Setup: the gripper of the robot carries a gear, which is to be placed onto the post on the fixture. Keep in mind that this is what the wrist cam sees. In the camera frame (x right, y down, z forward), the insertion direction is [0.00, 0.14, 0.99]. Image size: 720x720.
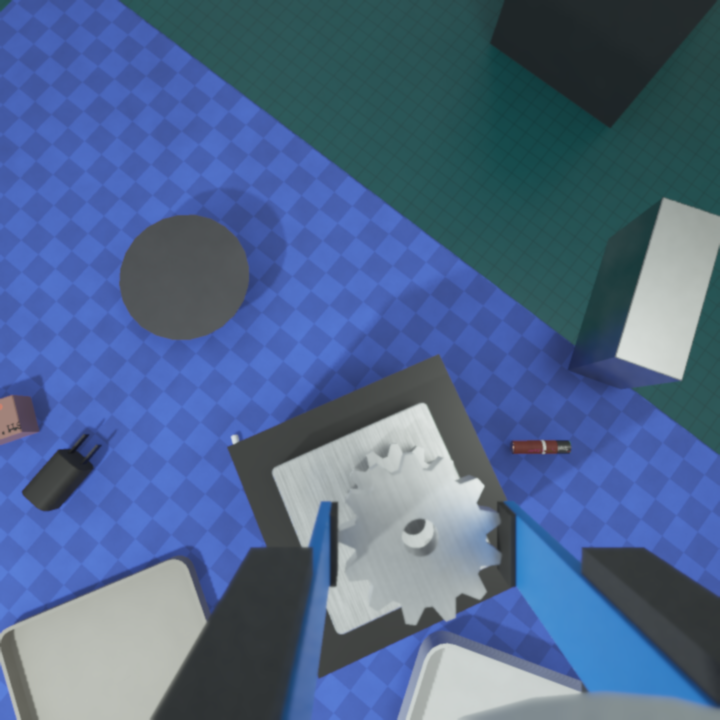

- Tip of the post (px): (412, 521)
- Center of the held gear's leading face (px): (416, 529)
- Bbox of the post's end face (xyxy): [399, 508, 425, 535]
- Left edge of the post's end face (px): (399, 521)
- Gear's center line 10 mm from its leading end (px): (419, 536)
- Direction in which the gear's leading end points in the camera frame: [0.00, 0.14, 0.99]

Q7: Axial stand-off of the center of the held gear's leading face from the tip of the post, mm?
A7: Hard to tell from nearly end-on: about 0 to 19 mm. A side view would help.
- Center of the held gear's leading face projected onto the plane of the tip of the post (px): (413, 524)
